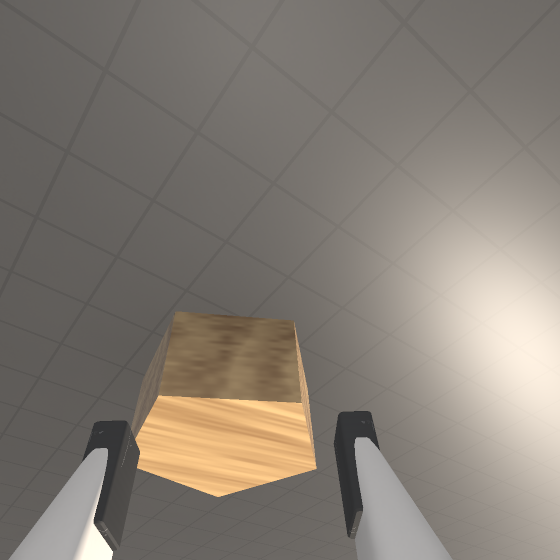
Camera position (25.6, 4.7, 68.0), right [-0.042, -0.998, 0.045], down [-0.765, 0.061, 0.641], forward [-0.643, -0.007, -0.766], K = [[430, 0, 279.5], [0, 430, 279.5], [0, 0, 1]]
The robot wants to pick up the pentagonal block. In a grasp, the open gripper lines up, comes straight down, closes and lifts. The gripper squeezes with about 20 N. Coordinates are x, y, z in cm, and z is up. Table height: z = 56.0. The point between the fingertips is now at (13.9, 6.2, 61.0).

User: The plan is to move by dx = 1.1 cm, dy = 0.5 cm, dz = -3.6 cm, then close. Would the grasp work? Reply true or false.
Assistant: false
